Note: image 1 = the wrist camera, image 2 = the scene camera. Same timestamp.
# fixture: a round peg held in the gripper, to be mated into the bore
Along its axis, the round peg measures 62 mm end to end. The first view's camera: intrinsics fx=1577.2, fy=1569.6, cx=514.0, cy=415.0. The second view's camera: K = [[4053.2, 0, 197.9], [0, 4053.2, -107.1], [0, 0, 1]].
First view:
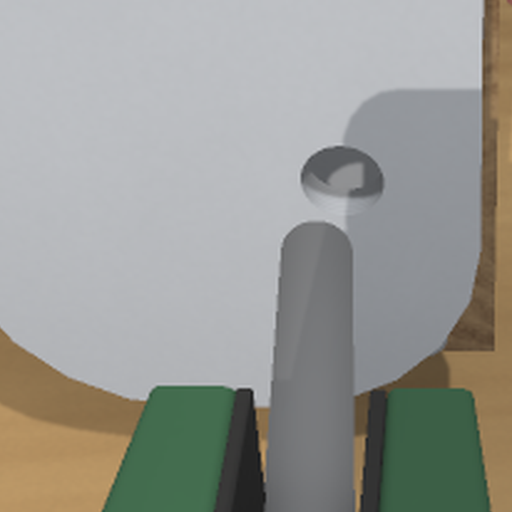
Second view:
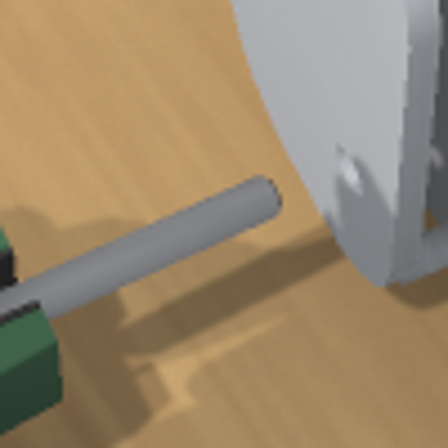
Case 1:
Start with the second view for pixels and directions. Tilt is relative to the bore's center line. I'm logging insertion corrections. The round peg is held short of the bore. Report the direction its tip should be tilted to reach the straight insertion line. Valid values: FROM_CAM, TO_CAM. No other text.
TO_CAM
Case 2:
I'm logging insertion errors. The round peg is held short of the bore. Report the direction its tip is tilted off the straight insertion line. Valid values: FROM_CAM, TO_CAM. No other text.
FROM_CAM
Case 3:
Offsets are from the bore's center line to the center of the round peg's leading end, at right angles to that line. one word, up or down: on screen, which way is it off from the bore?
up
